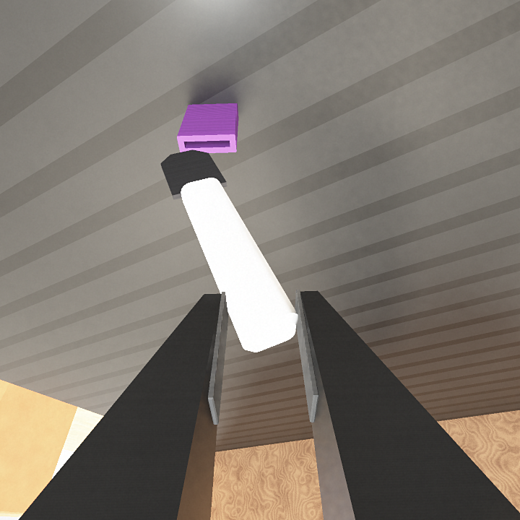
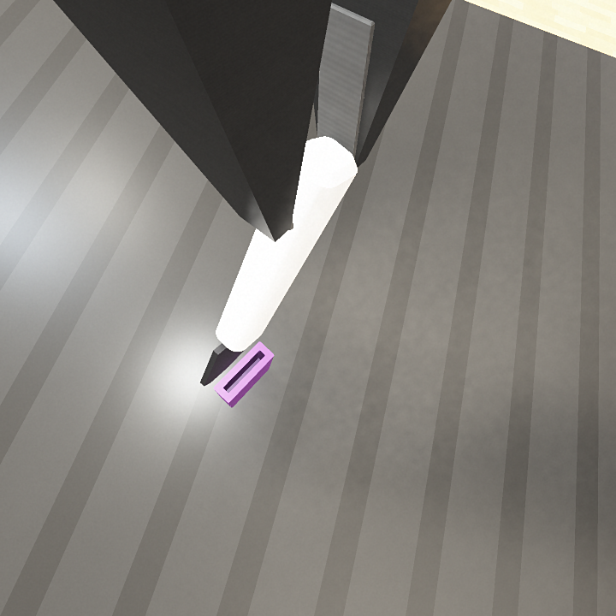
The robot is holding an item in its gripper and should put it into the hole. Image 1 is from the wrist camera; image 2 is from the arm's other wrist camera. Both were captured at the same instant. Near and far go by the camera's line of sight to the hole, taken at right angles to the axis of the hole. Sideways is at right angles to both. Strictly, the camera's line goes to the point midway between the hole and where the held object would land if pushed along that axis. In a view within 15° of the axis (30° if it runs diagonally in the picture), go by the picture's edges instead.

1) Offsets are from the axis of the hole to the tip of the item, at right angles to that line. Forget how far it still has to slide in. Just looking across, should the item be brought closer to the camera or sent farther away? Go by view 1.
farther away
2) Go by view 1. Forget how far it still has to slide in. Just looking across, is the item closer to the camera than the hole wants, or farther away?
closer
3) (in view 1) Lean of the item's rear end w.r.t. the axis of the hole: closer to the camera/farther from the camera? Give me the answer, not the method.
Closer
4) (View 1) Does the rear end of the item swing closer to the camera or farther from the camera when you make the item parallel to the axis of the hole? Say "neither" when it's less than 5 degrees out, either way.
Farther
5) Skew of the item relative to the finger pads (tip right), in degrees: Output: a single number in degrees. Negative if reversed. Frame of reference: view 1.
-21.5
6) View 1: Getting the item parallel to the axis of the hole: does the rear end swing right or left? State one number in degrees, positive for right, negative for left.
-19.7
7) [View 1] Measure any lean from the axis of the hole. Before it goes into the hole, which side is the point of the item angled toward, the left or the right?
It's angled toward the left.
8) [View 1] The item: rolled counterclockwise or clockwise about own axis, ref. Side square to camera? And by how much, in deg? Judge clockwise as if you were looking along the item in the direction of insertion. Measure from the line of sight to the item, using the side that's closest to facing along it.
Clockwise, 13.2 degrees
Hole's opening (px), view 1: [207, 144]
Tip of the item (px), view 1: [181, 153]
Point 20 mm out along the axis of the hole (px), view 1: [203, 162]
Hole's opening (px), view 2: [244, 371]
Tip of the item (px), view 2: [219, 373]
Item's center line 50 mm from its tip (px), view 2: [248, 314]
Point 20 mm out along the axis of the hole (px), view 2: [244, 364]
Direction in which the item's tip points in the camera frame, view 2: [-0.38, 0.54, 0.75]
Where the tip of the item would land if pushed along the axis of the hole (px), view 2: [221, 379]
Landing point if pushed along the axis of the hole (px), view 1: [187, 135]
